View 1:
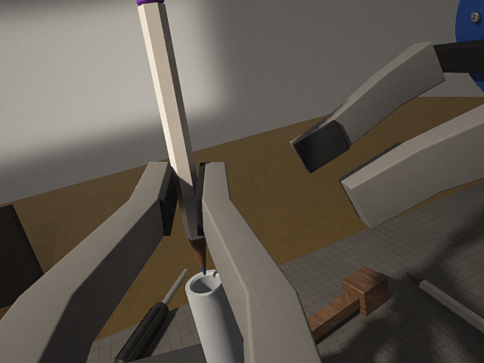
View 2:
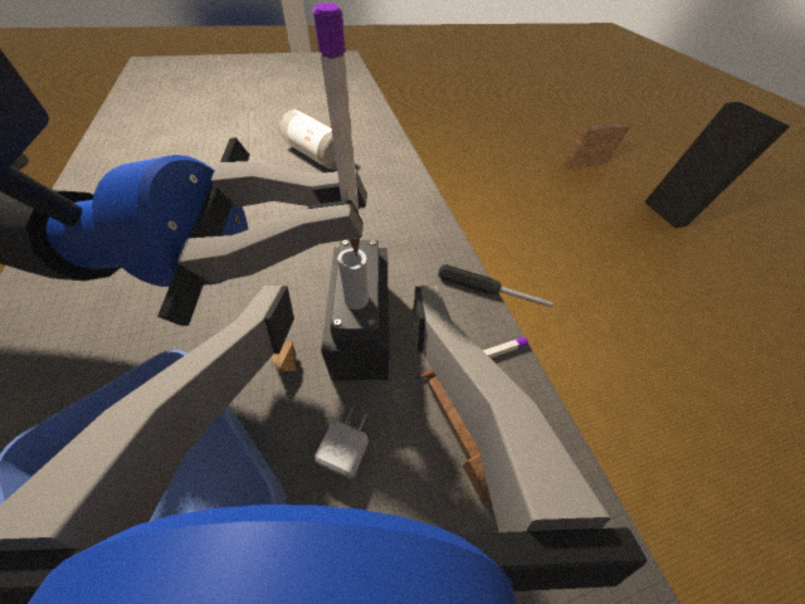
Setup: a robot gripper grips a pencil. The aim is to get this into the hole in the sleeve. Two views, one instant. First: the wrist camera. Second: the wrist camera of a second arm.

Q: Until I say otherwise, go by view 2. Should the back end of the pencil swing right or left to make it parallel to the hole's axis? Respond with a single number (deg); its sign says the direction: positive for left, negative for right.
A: -1

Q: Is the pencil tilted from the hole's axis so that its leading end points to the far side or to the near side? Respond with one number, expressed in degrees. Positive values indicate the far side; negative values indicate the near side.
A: 3

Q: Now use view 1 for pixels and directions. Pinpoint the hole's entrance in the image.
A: [206, 282]

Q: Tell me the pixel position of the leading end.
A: [204, 274]

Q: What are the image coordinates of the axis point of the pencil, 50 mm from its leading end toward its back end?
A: [184, 171]

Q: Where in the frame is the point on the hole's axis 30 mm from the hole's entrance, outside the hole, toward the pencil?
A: [189, 223]

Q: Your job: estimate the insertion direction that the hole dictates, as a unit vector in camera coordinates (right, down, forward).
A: [0.19, 0.93, 0.31]

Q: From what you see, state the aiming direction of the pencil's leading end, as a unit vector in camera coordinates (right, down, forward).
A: [0.13, 0.94, 0.31]

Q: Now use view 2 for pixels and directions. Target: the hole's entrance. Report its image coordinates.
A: [352, 258]

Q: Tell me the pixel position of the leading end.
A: [356, 256]

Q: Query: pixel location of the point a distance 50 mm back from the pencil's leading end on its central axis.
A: [349, 194]

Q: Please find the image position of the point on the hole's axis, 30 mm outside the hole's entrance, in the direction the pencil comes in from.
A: [348, 223]

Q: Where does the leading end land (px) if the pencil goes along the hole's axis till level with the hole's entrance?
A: [356, 258]

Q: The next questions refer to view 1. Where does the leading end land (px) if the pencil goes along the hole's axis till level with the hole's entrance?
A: [205, 278]
